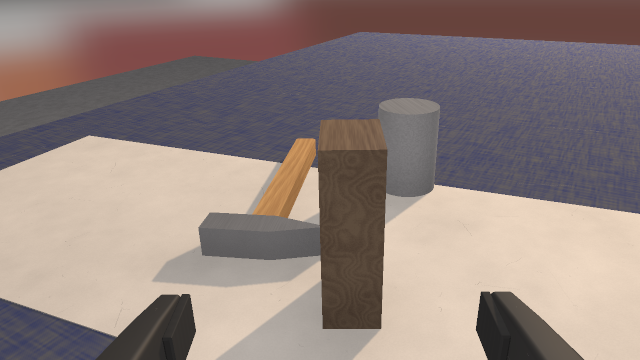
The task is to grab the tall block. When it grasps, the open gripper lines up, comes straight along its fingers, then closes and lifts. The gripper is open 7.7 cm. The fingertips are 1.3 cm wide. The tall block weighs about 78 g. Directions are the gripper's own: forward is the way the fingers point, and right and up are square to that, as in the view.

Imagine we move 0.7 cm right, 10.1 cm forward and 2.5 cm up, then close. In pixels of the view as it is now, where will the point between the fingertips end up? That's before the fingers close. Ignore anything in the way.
(348, 114)

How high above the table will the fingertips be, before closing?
11.0 cm

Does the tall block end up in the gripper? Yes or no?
No

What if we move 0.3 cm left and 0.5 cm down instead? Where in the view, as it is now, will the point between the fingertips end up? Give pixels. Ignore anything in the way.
(325, 326)
